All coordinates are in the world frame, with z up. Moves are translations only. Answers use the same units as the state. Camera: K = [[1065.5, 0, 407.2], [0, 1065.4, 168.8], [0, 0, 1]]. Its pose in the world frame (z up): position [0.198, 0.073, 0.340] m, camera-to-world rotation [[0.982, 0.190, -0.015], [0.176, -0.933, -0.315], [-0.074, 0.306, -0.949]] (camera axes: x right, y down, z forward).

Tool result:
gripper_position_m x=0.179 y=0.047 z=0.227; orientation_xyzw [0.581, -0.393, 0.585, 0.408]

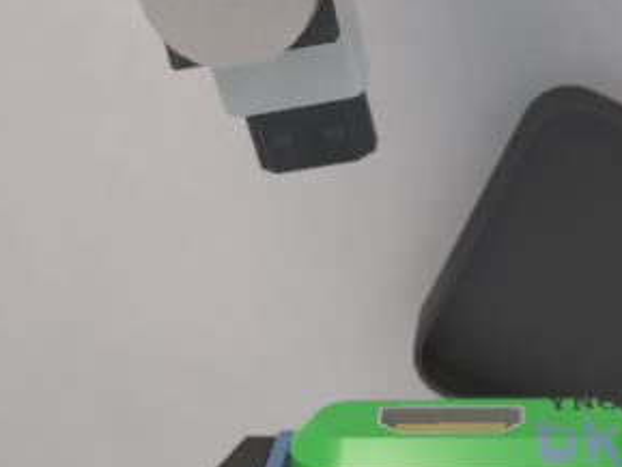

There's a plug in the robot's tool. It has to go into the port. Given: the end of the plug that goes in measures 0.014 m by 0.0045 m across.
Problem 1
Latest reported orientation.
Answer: [0.581, -0.393, 0.585, 0.408]
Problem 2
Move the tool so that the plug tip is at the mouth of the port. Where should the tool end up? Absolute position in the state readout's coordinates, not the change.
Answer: x=0.199 y=0.030 z=0.251
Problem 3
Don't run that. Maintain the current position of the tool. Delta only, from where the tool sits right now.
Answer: x=0.000 y=0.000 z=0.000
